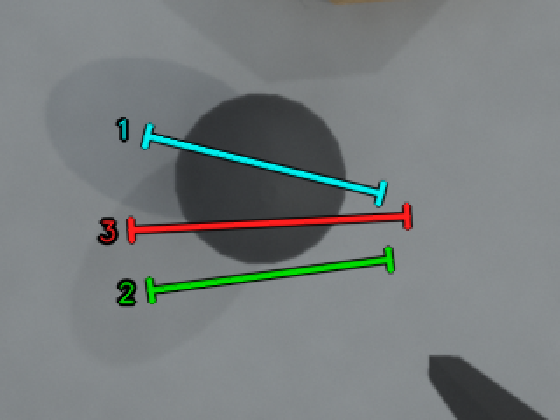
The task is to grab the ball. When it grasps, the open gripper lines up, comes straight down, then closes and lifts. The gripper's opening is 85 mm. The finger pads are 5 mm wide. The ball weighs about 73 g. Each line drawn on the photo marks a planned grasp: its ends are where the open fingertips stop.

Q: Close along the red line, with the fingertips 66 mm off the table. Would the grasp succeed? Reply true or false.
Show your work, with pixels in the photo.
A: Open fingertips: (131, 230) and (407, 216)
Way in: clear.
Between the pads: nothing. They close 5 mm short of it.
Answer: false
